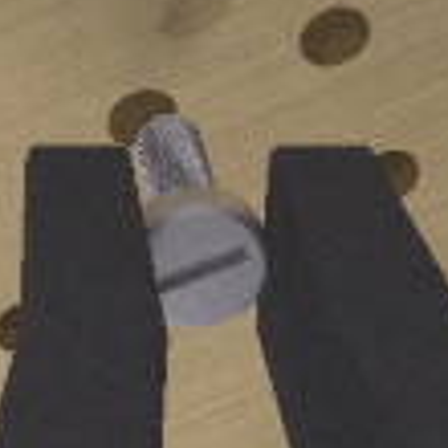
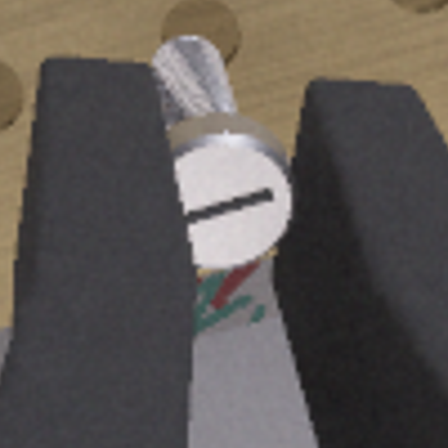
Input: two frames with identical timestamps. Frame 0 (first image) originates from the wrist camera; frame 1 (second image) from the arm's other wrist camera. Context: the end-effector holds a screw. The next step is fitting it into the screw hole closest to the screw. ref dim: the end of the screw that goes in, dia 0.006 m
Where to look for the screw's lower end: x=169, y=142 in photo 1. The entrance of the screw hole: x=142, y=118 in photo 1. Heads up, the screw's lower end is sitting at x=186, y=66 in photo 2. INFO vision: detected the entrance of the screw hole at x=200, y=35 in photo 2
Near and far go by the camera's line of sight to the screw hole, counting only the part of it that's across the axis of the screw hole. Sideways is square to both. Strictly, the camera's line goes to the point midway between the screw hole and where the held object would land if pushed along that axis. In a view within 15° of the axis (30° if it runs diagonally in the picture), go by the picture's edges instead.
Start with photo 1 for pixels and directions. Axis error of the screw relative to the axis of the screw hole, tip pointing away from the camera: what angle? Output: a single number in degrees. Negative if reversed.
15.0
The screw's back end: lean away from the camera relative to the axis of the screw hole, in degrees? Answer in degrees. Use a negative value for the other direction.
-15.0
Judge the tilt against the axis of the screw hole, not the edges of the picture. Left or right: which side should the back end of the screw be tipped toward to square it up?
Right
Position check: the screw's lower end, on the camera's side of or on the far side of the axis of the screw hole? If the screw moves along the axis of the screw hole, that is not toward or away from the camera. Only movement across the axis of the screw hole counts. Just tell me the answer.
camera's side
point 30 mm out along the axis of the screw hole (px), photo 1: x=229, y=341
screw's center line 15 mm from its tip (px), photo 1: x=188, y=220
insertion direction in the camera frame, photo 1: [-0.16, -0.62, 0.77]
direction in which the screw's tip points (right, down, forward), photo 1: [-0.01, -0.44, 0.90]
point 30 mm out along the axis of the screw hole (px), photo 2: x=196, y=117
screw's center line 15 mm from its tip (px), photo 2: x=207, y=151
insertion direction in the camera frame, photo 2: [0.12, -0.22, 0.97]
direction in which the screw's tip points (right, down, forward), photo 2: [-0.01, -0.44, 0.90]
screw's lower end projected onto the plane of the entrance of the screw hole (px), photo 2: x=187, y=52
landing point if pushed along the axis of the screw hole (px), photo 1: x=153, y=104
